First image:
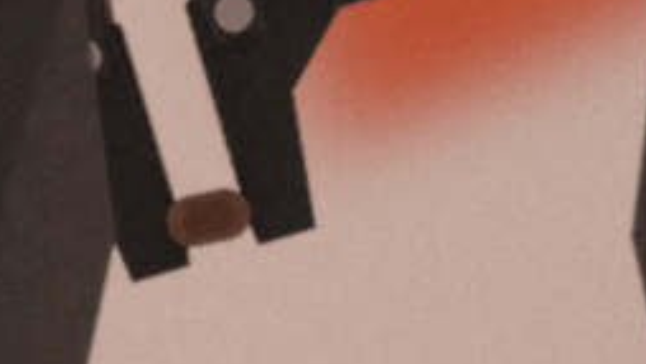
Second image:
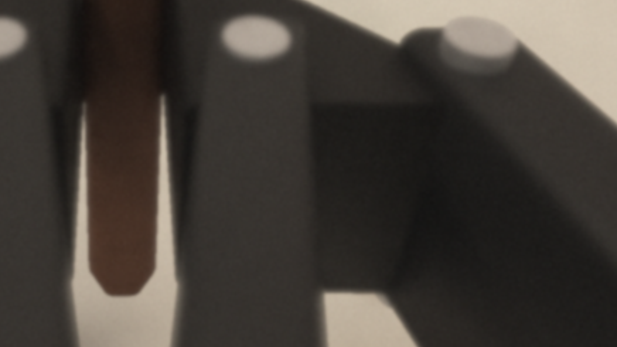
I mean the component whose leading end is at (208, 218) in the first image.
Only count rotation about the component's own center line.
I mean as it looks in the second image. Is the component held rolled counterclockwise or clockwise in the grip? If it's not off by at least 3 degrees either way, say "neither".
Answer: counterclockwise
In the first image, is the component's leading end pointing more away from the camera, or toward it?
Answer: toward
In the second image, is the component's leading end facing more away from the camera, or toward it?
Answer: away
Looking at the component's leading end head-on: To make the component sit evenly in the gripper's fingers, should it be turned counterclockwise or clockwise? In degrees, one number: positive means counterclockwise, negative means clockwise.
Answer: 5
